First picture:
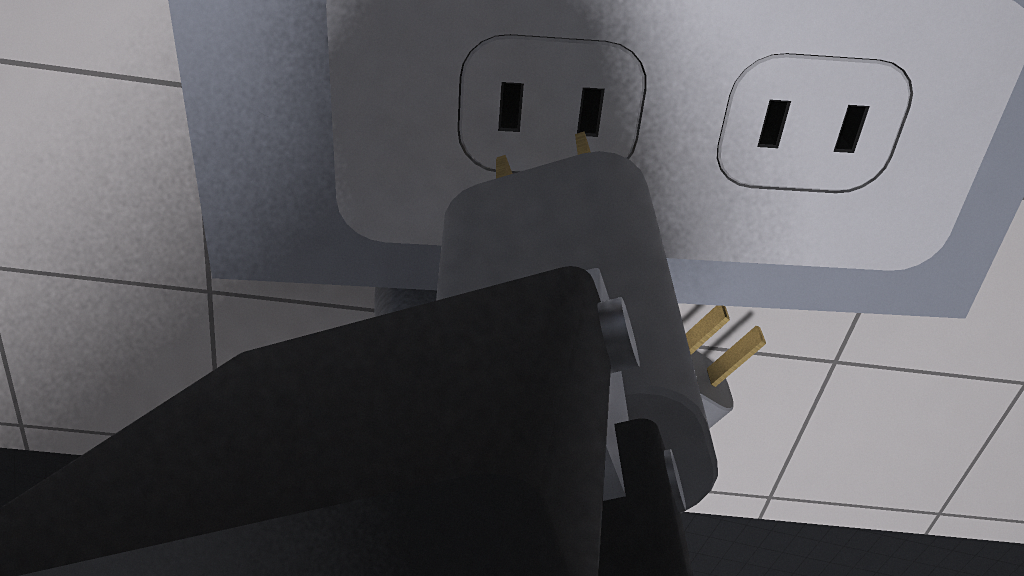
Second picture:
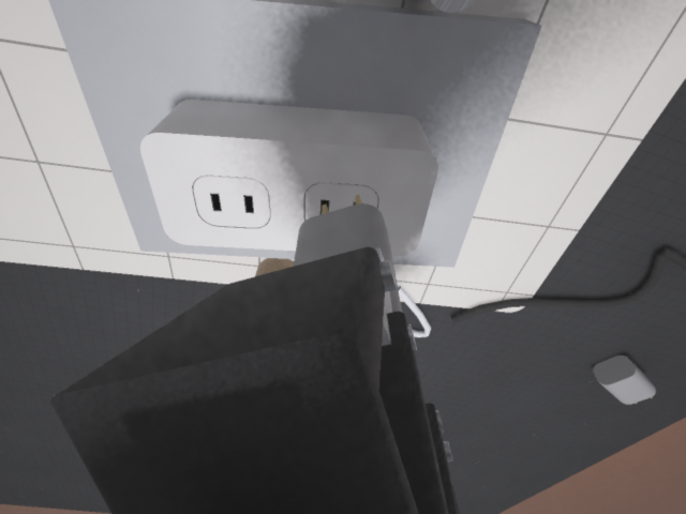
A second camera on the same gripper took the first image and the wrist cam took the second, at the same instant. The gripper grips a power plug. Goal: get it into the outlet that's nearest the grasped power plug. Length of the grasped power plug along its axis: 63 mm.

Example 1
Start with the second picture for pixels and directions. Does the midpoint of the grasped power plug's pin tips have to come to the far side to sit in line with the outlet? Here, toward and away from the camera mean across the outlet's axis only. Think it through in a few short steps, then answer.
The second picture: tip at [343, 206], outlet at [340, 209]
The first picture: tip at [545, 160], outlet at [550, 110]
Let g be the gap along the axis, d the offset away from the second picture's camera, and s the offset to the right in the second picture
s ≈ 0.9 mm
In the second picture it looks -1.2 mm out along the axis: 0.54 g + 0.84 d = -1.2
In the first picture it looks 7.6 mm out along the axis: 0.41 g - 0.9 d - 0.11 s = 7.6
Solving: g = 6.5 mm, d = -5.6 mm
So: yes
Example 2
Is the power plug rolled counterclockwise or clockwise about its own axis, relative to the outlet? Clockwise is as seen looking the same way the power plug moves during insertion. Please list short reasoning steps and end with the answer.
Across its tip, its midline runs from [325, 211] to [361, 201]
Matched to the outlet, that would run from [324, 205] to [362, 207]
So it's rolled about 22° counterclockwise
So: counterclockwise
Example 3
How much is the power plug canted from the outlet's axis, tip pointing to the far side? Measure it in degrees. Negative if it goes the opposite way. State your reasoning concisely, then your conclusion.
Tip at [343, 206]
20 mm back along its center line: [343, 237]
If it were straight, that would be at [343, 239]
The difference has a component of 1.9 px to the near side
At about 2.4 px/mm, that's 1.9 / 2.4 = 0.8 mm
Its back end leans asin(0.8 / 20) = 2° that way, so its tip points to the far side
So: 2
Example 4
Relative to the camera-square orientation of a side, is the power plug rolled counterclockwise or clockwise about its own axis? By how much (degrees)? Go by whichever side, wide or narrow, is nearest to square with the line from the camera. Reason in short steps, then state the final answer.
Across its tip, its midline runs from [325, 211] to [361, 201]
Square to the camera, that would run from [324, 206] to [362, 206]
So it's rolled about 18° counterclockwise
So: counterclockwise, 18 degrees
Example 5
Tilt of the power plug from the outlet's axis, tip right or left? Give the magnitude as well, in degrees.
0 degrees
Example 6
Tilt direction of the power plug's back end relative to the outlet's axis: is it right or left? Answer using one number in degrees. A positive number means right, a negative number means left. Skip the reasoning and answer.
0
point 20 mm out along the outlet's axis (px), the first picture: [557, 169]
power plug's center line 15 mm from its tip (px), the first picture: [549, 212]
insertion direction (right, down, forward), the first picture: [-0.01, -0.59, 0.81]
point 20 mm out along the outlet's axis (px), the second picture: [340, 240]
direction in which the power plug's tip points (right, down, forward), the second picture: [-0.01, -0.62, 0.79]
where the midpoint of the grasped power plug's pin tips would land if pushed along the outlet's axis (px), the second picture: [343, 197]
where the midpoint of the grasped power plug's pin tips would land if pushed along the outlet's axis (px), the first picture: [544, 142]
